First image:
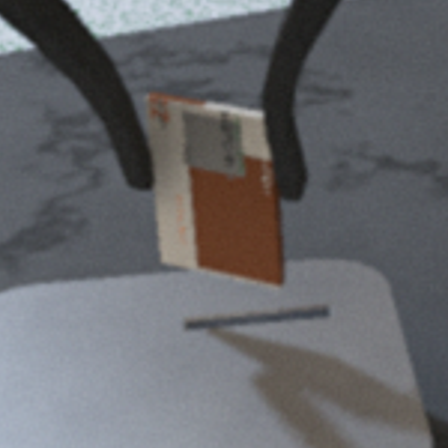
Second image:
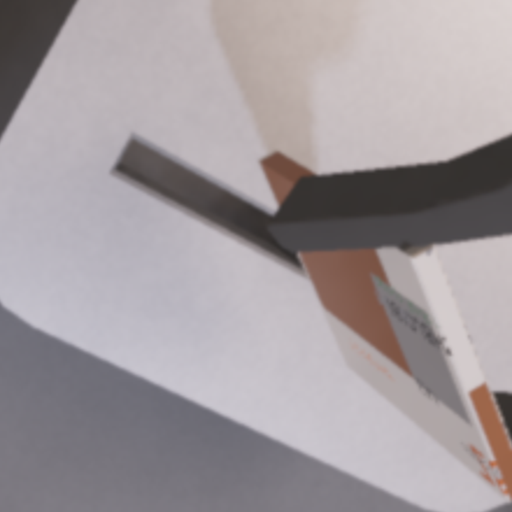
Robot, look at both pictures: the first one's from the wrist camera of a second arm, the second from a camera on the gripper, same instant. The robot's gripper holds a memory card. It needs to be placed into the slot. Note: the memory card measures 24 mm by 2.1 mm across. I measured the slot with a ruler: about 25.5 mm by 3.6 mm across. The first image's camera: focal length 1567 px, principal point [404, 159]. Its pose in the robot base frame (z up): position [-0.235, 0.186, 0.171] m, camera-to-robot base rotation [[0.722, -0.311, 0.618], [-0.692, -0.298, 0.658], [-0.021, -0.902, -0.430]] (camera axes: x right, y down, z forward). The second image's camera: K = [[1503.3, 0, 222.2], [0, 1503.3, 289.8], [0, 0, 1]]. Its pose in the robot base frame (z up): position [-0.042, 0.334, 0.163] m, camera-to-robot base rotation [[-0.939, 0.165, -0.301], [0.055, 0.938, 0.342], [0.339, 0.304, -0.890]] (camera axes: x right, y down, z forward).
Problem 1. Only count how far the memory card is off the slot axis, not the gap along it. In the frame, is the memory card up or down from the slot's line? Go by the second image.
It's down from the line in the frame.

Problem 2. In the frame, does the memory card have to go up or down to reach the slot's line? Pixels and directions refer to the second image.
It has to go up in the frame.

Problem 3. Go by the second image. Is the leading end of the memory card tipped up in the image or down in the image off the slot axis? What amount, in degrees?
0°

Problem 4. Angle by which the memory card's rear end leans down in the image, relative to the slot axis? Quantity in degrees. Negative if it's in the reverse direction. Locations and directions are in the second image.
0

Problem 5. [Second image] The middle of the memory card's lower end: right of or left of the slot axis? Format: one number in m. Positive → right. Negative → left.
+0.005

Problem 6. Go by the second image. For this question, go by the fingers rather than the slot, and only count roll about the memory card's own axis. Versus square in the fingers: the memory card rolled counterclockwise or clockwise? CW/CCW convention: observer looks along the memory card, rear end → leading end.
Clockwise

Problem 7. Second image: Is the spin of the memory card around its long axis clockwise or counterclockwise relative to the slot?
Clockwise

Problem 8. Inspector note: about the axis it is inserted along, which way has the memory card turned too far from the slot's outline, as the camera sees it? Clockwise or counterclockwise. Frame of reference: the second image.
clockwise
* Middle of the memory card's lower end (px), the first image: [223, 273]
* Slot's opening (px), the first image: [258, 317]
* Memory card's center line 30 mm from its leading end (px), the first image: [210, 116]
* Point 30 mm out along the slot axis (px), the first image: [248, 164]
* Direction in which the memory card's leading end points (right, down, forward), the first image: [0.02, 0.90, 0.43]
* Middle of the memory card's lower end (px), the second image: [311, 260]
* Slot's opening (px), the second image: [229, 211]
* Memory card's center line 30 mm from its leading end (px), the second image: [461, 370]
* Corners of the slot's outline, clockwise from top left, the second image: [134, 139], [335, 249], [318, 279], [115, 171]
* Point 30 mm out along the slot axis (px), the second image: [354, 305]
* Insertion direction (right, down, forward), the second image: [-0.34, -0.30, 0.89]
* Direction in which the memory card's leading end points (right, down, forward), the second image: [-0.34, -0.30, 0.89]
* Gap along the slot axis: 0.010 m
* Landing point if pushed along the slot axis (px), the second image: [275, 234]
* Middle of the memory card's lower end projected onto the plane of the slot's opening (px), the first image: [226, 320]
